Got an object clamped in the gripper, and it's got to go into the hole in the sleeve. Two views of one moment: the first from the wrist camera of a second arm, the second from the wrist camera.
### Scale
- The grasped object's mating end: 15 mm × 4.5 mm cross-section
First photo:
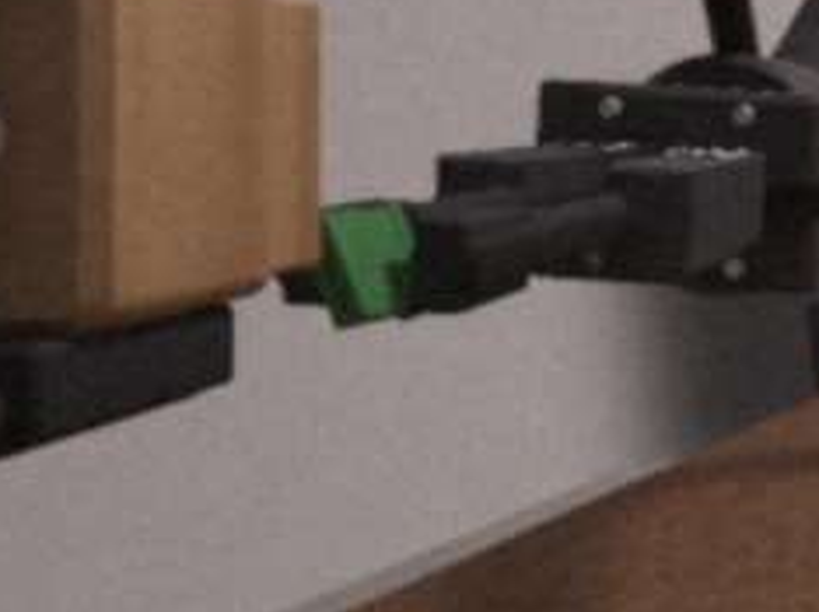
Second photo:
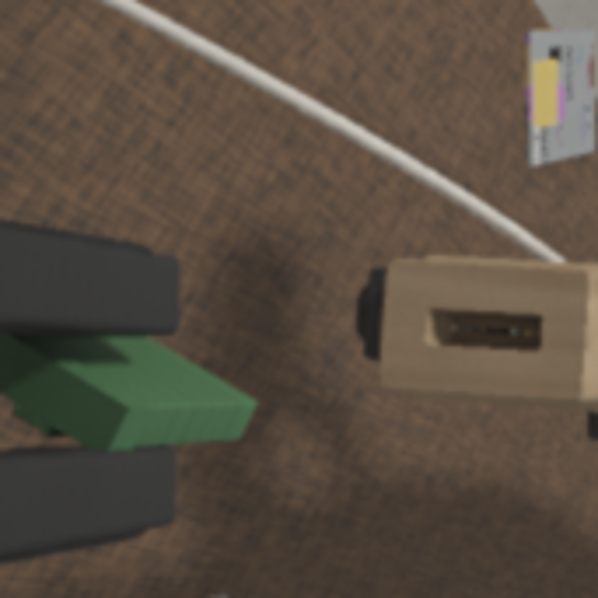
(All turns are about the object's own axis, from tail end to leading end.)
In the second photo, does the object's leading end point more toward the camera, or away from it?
Away
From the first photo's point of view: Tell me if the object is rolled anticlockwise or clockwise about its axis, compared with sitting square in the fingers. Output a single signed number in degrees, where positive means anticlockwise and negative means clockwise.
+28
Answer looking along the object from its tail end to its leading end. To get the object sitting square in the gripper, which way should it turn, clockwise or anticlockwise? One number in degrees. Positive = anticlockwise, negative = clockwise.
+28
